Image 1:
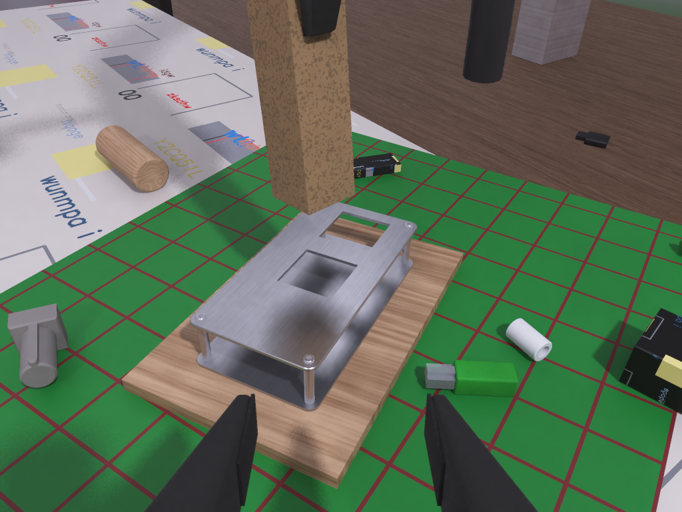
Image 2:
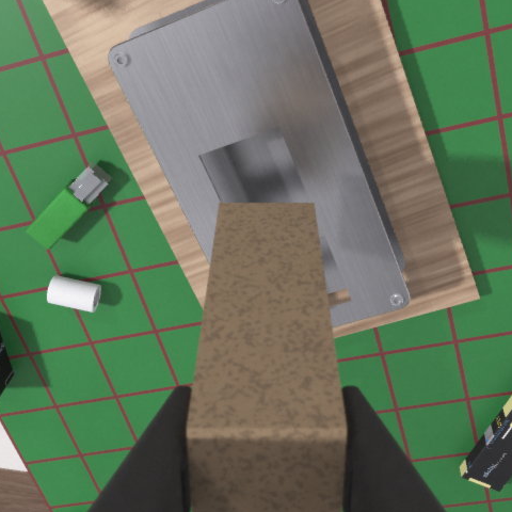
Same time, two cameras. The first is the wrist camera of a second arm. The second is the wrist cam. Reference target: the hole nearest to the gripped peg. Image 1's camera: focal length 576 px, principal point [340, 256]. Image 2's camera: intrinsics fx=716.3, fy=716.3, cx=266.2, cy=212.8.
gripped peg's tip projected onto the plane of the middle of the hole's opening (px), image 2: [278, 191]
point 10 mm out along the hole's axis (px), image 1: [318, 258]
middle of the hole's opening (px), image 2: [255, 179]
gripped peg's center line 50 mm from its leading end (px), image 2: [266, 329]
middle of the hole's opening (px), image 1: [318, 272]
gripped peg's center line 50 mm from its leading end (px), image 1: [305, 103]
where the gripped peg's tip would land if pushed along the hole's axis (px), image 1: [314, 262]
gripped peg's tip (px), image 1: [313, 195]
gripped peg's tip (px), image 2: [266, 244]
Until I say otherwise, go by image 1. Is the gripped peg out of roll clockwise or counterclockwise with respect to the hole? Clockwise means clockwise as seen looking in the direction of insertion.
clockwise
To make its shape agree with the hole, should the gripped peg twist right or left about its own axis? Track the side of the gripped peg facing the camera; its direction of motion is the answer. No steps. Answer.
right
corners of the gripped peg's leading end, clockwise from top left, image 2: [219, 202], [314, 202], [311, 284], [221, 284]
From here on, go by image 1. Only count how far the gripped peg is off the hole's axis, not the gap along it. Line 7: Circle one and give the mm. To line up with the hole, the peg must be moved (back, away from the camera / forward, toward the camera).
Forward, toward the camera, 10.0 mm
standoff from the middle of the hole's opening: 44.1 mm
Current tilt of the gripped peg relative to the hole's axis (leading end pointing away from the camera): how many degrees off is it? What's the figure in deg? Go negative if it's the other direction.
-4
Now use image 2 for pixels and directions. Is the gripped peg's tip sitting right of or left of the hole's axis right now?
right
